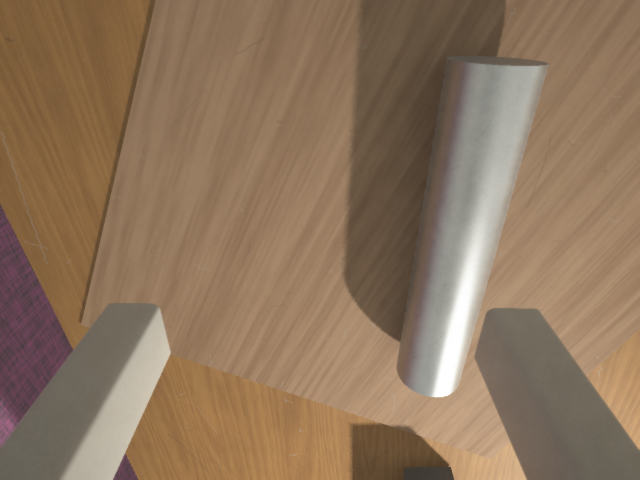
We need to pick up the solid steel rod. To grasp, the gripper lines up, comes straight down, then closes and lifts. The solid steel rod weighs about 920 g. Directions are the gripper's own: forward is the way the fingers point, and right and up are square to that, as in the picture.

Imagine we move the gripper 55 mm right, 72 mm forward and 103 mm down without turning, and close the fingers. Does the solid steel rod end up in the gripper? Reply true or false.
false

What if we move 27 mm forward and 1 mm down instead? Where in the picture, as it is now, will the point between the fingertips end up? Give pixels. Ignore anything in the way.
(322, 276)

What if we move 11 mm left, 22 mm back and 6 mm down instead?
(271, 417)

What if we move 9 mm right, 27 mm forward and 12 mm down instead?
(347, 302)

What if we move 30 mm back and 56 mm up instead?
(324, 167)

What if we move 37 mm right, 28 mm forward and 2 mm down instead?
(434, 279)

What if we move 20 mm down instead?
(321, 381)

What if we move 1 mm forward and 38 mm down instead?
(321, 419)

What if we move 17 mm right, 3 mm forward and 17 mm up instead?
(387, 271)
